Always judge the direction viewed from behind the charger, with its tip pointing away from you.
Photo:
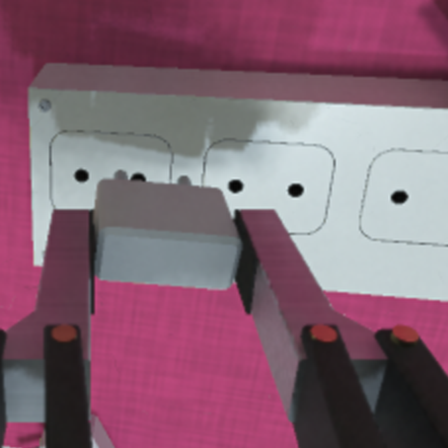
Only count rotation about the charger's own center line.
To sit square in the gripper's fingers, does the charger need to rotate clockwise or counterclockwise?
Counterclockwise

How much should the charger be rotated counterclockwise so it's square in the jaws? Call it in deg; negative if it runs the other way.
6
